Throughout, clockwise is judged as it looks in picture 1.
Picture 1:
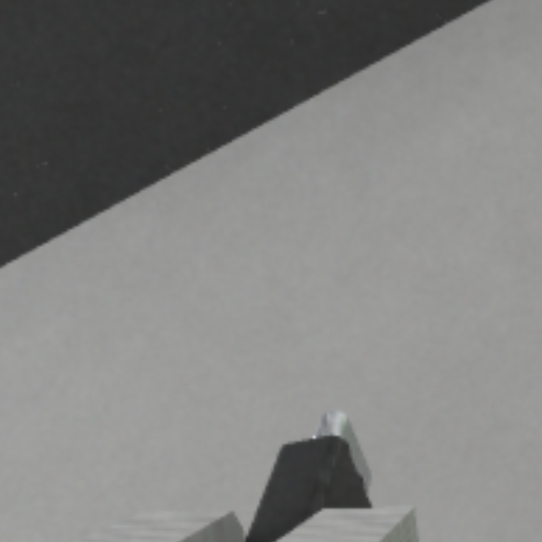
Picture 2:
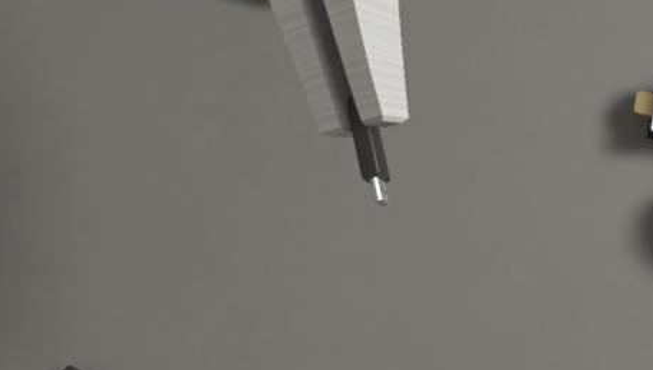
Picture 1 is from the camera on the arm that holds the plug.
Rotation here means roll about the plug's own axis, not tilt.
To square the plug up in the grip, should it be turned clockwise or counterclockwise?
Clockwise
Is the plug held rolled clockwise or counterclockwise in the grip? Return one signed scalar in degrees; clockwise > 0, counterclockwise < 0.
-9
